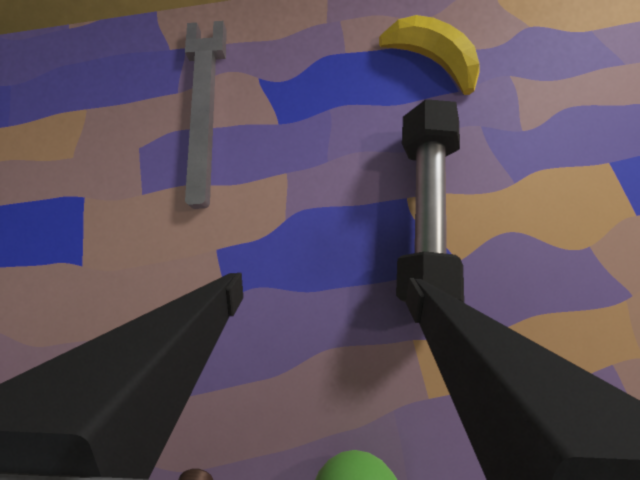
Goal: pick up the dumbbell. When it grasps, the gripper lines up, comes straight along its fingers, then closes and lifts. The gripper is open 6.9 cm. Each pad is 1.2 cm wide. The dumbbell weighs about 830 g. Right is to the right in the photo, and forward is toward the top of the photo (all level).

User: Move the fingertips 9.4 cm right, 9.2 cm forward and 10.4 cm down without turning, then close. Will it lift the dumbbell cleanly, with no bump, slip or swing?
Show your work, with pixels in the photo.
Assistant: Open fingertips: (391, 191) and (471, 193)
Their height above the table: 1.9 cm
Way in: clear.
The fingers overlap it by 2.3 cm from their tips.
Width at the pads: 2.4 cm
Once gripped, the pads press on it about 5° from head-on.
Weight: about 830 g
Center of mass: (430, 200)
The pads can hold that.
Answer: Yes
